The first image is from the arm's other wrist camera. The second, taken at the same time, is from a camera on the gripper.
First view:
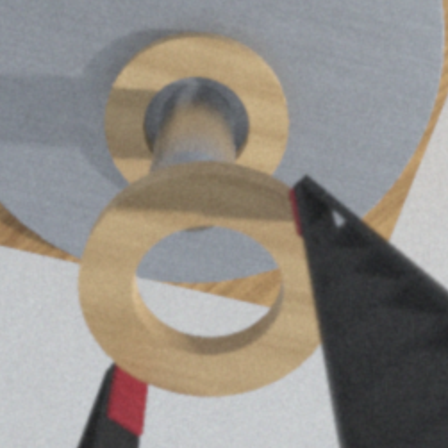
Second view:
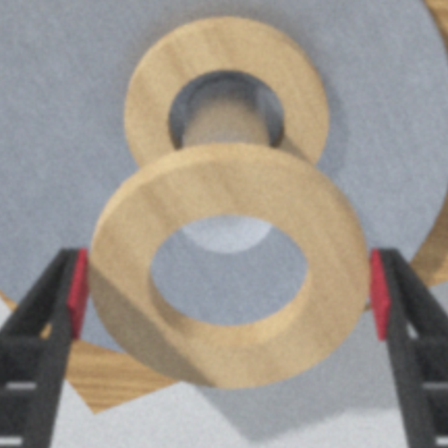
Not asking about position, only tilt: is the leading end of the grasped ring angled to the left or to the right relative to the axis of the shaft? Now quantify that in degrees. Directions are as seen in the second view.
0°
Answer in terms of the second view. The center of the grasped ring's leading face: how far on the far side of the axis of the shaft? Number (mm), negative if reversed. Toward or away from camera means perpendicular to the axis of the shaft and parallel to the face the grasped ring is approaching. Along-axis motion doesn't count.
-5.6
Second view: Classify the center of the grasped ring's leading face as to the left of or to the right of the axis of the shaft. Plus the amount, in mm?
right, 0.5 mm
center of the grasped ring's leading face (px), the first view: (208, 275)
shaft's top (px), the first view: (190, 192)
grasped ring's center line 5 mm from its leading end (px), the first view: (208, 292)
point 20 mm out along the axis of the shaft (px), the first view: (186, 244)
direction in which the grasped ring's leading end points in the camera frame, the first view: [0.01, -0.43, 0.90]
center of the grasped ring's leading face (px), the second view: (229, 263)
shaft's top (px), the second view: (226, 213)
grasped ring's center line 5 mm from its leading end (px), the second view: (229, 283)
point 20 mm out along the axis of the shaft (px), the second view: (225, 280)
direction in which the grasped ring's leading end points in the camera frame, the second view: [0.00, -0.59, 0.81]
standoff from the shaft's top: 23.3 mm
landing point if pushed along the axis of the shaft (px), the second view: (229, 185)
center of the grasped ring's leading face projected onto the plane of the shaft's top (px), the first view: (211, 212)
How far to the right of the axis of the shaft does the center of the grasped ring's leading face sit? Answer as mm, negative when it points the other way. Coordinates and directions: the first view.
4.1
